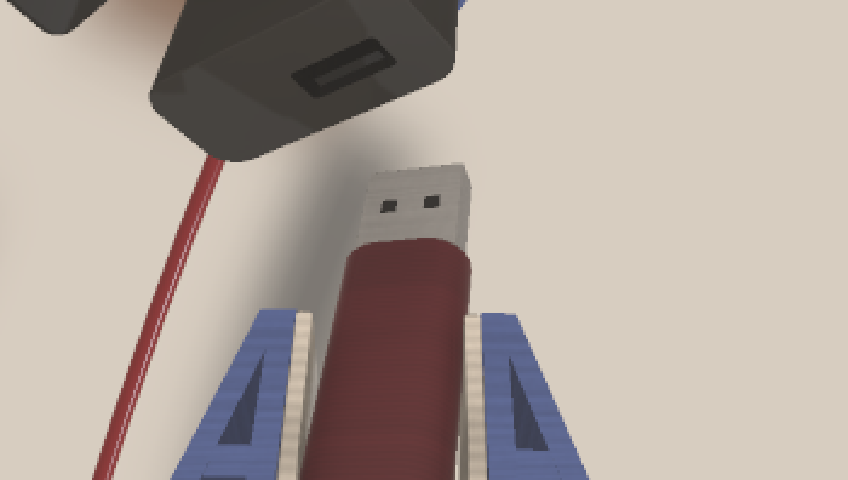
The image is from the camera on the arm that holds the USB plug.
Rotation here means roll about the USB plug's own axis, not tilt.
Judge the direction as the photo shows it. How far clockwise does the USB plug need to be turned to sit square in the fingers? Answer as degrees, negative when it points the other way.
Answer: 17.9
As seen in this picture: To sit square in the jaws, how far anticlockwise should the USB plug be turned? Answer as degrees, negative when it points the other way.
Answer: -17.9
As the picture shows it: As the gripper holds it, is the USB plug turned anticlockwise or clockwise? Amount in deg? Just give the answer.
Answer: 17.9° anticlockwise
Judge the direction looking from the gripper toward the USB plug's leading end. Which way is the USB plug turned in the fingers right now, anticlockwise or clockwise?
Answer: anticlockwise
